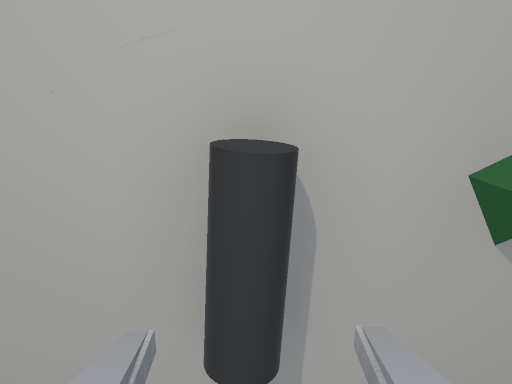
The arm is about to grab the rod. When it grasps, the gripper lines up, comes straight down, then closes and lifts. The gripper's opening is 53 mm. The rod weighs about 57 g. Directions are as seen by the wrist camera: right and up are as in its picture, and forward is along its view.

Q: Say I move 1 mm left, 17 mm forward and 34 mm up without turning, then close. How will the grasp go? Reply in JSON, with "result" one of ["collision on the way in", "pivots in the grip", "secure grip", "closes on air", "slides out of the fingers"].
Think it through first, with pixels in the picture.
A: Open fingertips: (165, 210) and (336, 207)
Their height above the table: 33 mm
Way in: clear.
Between the pads: nothing. They close 3 mm short of it.
Answer: {"result": "closes on air"}

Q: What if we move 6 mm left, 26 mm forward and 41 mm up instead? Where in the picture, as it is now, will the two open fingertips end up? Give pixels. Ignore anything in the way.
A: (157, 186) and (316, 183)
